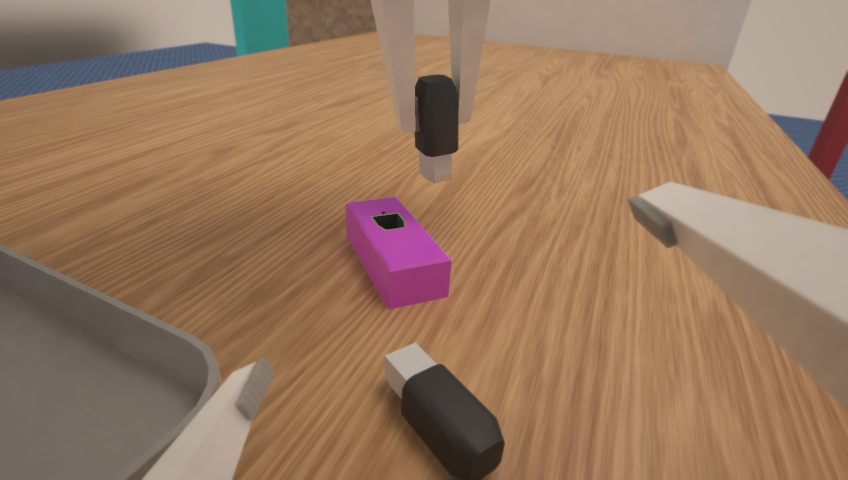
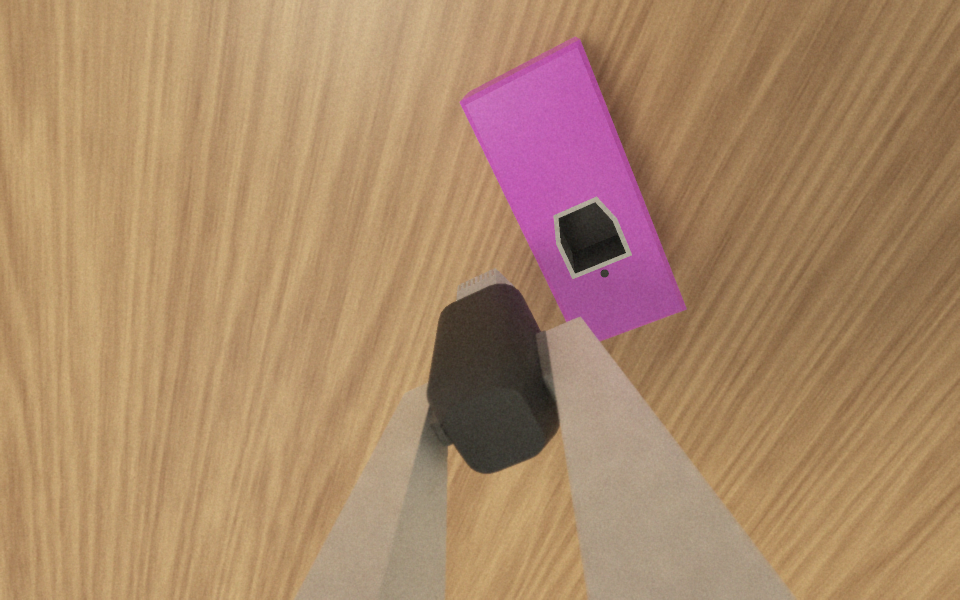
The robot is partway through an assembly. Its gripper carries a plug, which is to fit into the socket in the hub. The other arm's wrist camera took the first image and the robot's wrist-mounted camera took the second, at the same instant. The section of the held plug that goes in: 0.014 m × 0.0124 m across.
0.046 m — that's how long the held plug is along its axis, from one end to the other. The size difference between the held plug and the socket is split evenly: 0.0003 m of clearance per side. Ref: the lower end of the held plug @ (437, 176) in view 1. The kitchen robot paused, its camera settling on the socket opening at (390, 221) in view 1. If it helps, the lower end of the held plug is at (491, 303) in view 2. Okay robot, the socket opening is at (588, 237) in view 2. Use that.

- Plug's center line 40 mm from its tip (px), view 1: (435, 92)
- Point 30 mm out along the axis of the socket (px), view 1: (391, 163)
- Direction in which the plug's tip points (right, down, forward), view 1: [0.04, 0.85, 0.52]
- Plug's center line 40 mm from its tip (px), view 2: (494, 408)
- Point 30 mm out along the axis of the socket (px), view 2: (599, 289)
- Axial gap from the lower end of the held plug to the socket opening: 22 mm
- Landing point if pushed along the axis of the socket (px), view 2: (497, 264)
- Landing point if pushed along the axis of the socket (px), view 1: (434, 217)

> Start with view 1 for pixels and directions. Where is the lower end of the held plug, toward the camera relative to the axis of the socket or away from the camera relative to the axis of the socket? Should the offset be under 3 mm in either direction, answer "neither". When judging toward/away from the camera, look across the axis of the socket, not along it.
Away

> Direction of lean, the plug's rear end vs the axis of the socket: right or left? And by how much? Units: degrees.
Left, 5.1°

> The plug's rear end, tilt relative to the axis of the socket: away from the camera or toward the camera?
Toward

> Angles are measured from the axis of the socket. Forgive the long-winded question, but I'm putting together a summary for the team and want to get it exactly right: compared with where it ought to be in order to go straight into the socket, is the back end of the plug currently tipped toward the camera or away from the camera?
Toward

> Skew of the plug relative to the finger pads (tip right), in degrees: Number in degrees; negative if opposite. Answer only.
0.0

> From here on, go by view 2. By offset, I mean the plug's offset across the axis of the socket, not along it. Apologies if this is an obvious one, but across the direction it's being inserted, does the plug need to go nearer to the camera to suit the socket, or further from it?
nearer

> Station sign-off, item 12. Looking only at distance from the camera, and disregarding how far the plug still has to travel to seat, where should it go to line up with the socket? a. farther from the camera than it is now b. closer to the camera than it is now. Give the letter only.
b
